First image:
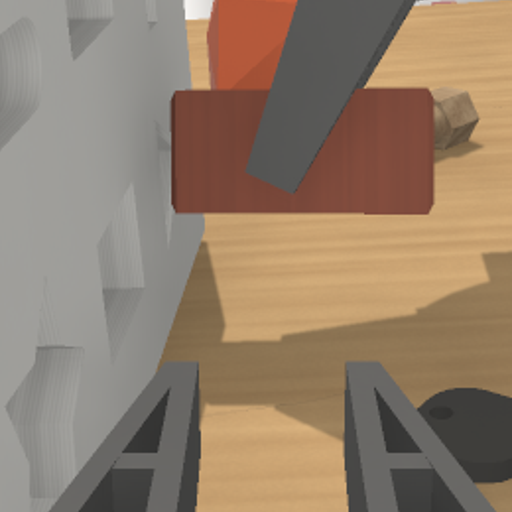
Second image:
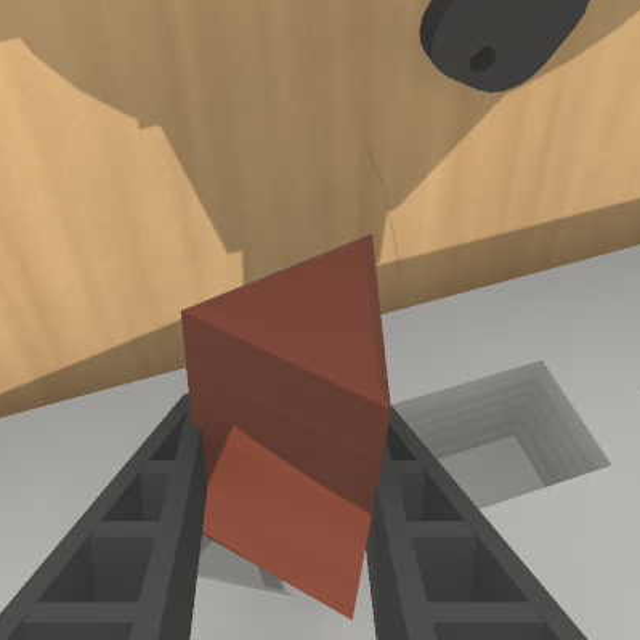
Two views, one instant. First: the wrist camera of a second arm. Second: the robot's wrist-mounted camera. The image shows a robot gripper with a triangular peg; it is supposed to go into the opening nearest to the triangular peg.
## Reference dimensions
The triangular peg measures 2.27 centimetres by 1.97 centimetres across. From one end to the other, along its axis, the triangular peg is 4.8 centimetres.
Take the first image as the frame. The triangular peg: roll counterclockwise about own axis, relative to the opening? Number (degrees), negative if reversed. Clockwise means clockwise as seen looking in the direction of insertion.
-19

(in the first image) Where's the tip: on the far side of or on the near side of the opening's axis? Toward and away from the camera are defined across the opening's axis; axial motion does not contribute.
near side

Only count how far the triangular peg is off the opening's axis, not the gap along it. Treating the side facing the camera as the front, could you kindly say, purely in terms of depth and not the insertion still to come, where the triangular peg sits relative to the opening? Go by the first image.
In front of it

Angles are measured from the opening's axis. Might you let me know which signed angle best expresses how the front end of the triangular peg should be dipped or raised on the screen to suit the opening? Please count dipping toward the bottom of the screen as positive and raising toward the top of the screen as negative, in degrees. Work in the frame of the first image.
+2°

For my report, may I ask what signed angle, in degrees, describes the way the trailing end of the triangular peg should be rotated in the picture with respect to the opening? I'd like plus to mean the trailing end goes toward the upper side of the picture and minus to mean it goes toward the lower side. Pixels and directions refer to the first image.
+2°

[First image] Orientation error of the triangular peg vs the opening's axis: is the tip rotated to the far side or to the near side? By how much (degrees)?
1° to the far side

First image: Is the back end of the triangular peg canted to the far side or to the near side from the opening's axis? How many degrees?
1° to the near side
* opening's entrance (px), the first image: (168, 172)
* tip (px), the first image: (176, 151)
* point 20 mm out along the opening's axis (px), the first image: (267, 168)
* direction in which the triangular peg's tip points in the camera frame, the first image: [-0.99, 0.00, 0.12]
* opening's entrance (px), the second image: (212, 524)
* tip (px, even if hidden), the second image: (299, 539)
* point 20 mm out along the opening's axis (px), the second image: (202, 452)
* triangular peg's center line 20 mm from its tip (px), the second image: (304, 460)
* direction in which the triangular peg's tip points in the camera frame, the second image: [-0.02, 0.71, 0.70]
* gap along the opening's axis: 4.1 mm
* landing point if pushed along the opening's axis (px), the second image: (298, 552)
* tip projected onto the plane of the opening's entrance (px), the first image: (155, 152)
